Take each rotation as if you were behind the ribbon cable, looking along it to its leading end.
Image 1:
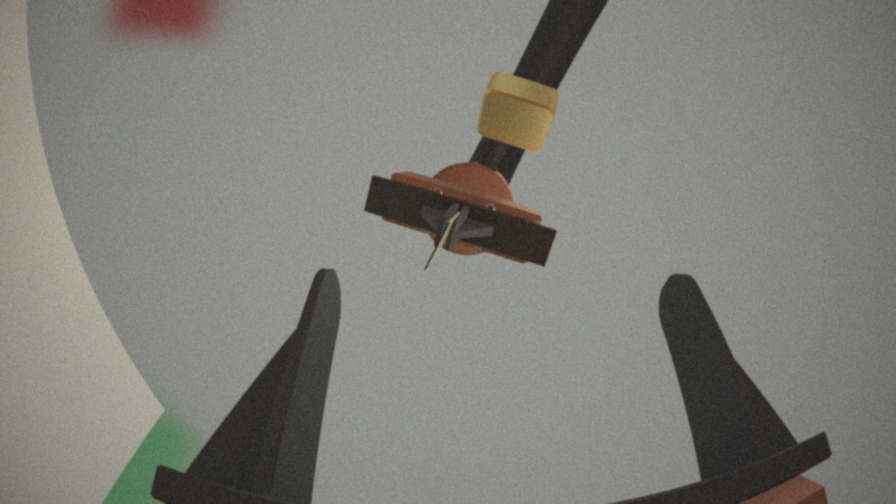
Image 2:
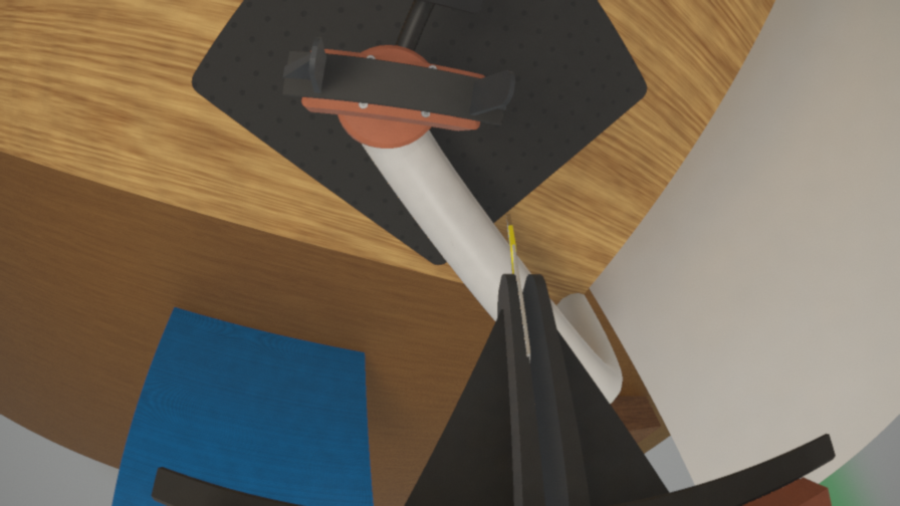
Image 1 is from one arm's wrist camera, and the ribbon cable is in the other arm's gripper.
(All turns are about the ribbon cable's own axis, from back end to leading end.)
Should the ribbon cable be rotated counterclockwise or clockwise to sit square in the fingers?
clockwise
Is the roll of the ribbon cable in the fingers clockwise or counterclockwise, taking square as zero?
counterclockwise
